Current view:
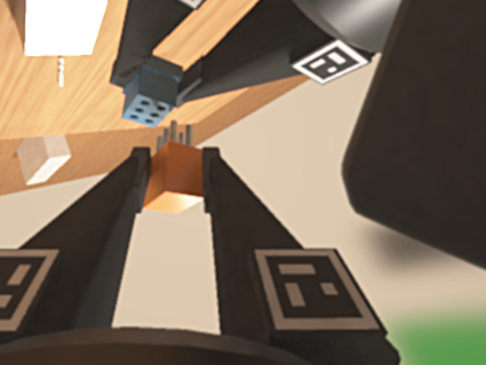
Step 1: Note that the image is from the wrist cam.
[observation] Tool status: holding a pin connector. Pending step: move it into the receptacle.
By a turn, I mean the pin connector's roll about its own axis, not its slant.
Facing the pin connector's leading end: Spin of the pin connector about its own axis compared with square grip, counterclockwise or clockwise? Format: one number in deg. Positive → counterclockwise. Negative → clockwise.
28.1

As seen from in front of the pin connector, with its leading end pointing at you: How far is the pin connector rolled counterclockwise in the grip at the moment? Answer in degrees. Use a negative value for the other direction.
28.1

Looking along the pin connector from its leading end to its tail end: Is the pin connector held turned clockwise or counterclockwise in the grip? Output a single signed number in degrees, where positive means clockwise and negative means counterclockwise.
-28.1
